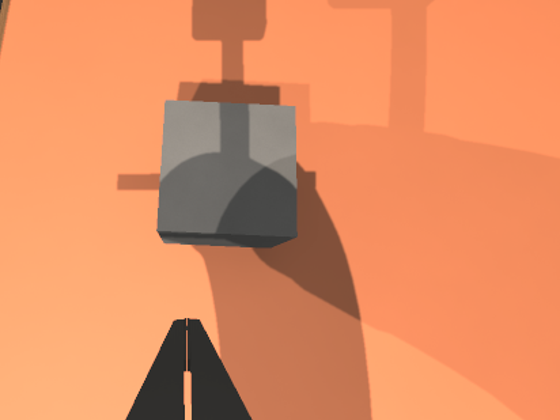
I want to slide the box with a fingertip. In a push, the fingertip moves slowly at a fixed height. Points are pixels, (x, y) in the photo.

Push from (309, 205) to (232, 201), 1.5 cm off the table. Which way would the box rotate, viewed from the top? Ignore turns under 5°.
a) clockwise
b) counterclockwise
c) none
a
